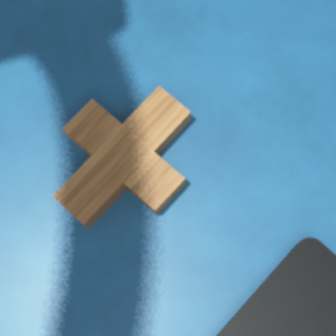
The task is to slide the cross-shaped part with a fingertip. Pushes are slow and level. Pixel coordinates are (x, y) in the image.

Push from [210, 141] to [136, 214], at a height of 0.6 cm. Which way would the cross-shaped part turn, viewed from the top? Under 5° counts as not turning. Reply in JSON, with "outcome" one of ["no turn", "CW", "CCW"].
{"outcome": "CW"}
